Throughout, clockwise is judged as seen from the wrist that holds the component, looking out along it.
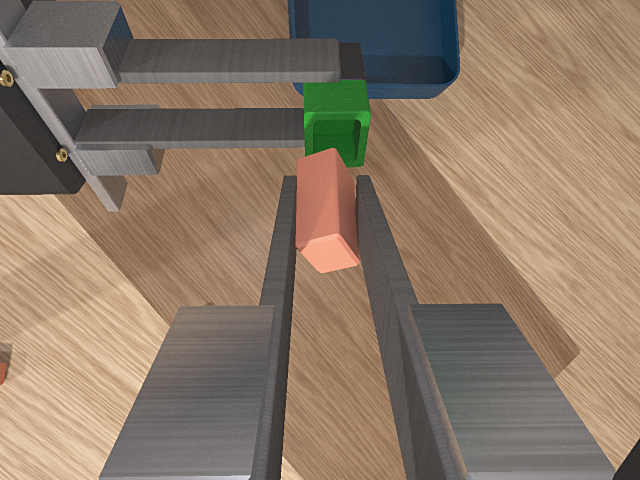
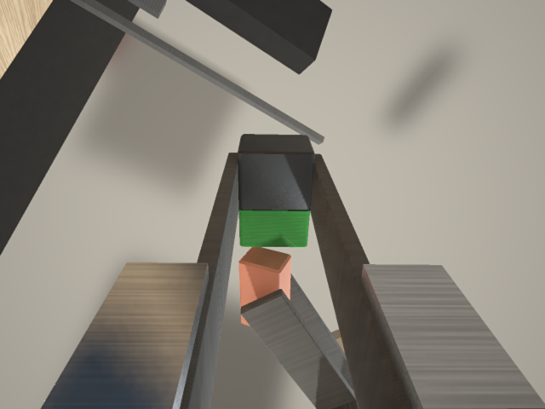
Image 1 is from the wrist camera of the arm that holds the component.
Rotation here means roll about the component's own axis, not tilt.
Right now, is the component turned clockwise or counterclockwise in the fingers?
Counterclockwise
